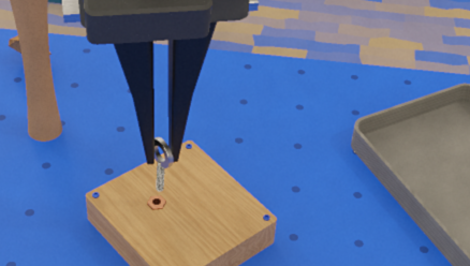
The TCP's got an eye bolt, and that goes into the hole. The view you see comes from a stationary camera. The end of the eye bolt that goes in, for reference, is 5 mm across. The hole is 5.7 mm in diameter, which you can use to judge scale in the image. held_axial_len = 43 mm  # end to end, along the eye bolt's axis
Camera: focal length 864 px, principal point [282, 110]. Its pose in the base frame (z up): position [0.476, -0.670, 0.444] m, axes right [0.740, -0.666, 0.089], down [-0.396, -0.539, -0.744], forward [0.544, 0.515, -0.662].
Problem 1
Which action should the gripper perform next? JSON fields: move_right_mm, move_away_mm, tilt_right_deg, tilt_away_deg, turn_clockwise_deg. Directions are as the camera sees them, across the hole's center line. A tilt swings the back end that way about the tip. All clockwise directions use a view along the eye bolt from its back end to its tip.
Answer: {"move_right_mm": -2.1, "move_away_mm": 3.0, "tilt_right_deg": -2, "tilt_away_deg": 1, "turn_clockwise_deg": 0}
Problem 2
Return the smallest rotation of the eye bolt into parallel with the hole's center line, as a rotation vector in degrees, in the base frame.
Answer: [-2, -1, 0]
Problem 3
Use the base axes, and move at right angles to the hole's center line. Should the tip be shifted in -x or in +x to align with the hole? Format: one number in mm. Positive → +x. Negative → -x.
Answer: 0.1
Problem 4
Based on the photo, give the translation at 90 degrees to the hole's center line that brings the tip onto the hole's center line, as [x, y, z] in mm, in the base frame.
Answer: [0.1, 3.6, 0.0]
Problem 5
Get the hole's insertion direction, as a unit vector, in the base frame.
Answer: [0.00, 0.00, -1.00]
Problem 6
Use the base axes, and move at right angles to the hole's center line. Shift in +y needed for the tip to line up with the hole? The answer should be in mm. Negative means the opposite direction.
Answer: 3.6
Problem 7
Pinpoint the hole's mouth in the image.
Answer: [156, 201]
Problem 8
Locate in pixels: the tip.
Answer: [159, 188]
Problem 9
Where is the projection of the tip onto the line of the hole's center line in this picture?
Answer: [156, 185]
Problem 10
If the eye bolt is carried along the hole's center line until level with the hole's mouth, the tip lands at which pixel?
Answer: [159, 205]
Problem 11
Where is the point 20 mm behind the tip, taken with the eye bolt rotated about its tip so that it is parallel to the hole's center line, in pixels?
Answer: [159, 166]
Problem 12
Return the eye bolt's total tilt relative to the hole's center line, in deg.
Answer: 3
